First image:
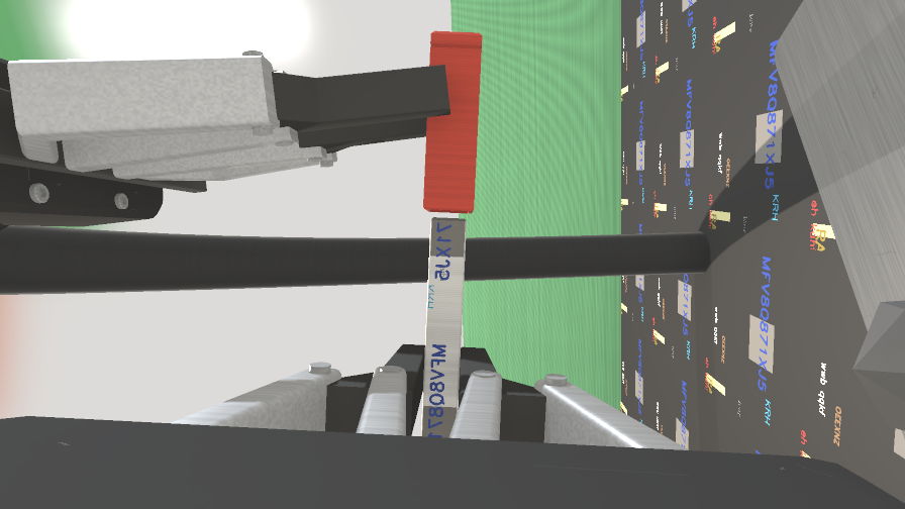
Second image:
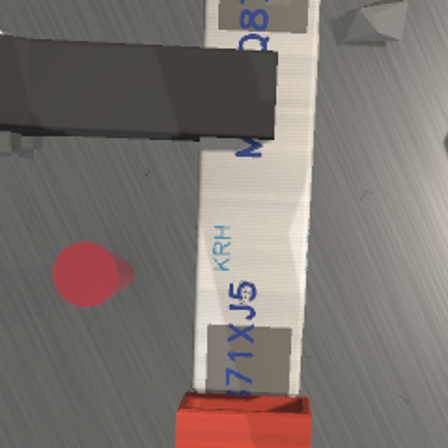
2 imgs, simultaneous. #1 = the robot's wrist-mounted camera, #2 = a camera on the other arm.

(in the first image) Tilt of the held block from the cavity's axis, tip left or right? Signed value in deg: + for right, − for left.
0.0
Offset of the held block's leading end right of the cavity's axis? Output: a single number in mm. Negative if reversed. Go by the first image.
0.1
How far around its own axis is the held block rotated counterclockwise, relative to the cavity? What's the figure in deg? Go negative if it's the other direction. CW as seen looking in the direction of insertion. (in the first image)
0.0
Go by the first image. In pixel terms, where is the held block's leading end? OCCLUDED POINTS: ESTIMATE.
x=449, y=218
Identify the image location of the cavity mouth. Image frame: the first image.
x=449, y=211
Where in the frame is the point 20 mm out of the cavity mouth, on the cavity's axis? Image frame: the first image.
x=446, y=282
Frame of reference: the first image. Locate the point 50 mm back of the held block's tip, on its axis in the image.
x=441, y=394
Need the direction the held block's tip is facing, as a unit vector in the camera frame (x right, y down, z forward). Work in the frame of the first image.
[0.05, -1.00, -0.04]
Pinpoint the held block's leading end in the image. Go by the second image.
x=246, y=389
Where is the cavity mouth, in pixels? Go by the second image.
x=245, y=402
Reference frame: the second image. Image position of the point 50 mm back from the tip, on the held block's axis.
x=261, y=43
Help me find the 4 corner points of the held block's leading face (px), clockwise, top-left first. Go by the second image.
x=200, y=382, x=294, y=386, x=295, y=397, x=195, y=392
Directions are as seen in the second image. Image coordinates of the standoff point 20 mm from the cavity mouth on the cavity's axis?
x=251, y=270
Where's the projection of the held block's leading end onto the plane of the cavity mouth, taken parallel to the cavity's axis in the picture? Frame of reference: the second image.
x=245, y=402
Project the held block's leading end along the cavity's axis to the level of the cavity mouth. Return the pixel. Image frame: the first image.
x=449, y=211
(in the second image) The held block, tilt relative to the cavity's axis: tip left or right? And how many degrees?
0.0 degrees
